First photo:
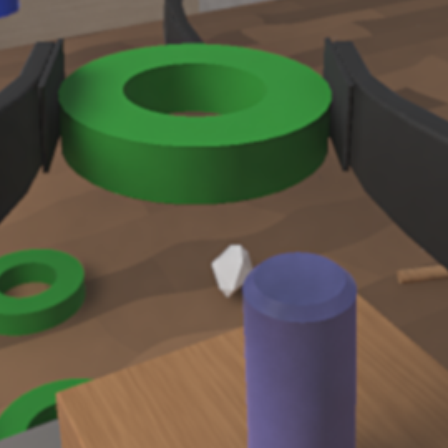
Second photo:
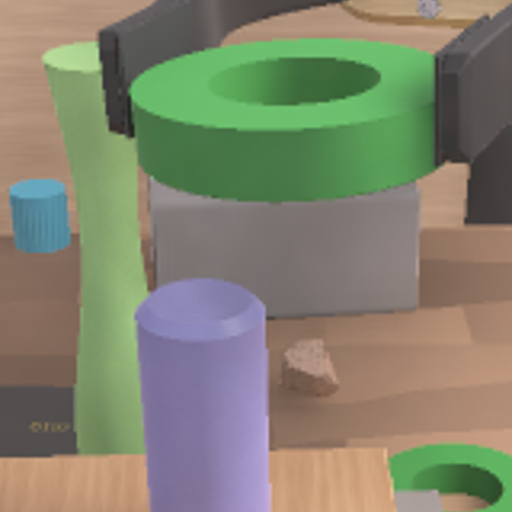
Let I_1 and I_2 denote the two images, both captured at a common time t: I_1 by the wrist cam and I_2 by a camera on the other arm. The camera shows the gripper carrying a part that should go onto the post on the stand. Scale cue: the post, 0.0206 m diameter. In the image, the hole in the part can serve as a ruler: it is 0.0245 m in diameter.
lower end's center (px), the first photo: x=194, y=140
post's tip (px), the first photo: x=299, y=277
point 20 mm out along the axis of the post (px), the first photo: x=297, y=177
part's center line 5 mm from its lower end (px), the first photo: x=194, y=113
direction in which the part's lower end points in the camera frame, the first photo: [0.00, 0.96, 0.29]
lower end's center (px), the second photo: x=297, y=148
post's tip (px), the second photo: x=199, y=300
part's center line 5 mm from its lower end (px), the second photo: x=295, y=113
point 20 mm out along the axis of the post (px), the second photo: x=193, y=178
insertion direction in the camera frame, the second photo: [-0.01, 0.84, 0.54]
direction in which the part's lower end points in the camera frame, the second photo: [0.03, 0.85, 0.52]
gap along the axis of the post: 27 mm
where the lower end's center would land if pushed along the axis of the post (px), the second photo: x=299, y=321
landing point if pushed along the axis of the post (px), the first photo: x=201, y=278

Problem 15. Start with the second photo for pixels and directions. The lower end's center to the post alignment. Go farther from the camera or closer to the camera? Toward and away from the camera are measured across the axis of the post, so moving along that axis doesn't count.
farther

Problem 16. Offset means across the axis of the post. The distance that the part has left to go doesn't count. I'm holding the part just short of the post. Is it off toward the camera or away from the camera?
It's off toward the camera.

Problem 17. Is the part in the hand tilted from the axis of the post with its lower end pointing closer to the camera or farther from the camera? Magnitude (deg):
closer, 2 deg
